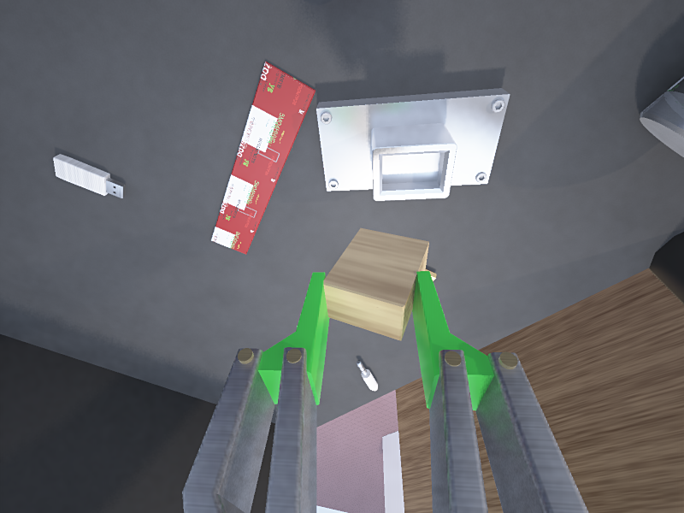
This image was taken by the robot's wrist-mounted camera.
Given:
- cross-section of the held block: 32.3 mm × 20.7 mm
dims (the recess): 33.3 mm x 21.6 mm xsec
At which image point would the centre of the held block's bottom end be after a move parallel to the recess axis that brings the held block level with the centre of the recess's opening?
(387, 198)
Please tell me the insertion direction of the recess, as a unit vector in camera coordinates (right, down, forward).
[0.06, -0.66, 0.75]
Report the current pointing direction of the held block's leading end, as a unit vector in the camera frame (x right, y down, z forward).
[0.42, -0.59, 0.69]
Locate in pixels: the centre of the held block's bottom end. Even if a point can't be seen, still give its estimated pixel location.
(393, 251)
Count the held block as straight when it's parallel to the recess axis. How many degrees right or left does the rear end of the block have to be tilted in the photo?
20° right.
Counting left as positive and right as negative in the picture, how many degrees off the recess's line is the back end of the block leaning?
20°
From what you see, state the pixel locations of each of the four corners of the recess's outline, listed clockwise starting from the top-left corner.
(382, 157), (445, 153), (440, 190), (382, 192)
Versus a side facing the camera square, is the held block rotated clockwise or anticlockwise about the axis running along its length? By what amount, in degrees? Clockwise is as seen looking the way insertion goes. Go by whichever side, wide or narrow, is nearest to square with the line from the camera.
18° anticlockwise
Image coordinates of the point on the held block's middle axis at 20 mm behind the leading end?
(379, 278)
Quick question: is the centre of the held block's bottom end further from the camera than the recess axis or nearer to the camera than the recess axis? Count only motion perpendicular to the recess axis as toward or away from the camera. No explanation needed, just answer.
further
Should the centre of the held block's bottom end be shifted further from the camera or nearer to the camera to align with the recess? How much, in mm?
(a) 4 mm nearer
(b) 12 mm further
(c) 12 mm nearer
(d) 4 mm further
c
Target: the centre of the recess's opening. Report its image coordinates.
(412, 174)
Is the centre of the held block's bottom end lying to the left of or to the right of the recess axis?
left
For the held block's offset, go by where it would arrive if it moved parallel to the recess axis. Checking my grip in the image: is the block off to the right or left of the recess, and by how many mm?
Left, 16 mm
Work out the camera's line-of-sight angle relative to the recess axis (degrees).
27
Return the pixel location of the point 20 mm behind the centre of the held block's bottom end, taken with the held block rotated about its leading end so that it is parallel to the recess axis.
(396, 281)
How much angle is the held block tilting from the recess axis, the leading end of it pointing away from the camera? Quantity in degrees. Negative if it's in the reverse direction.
6
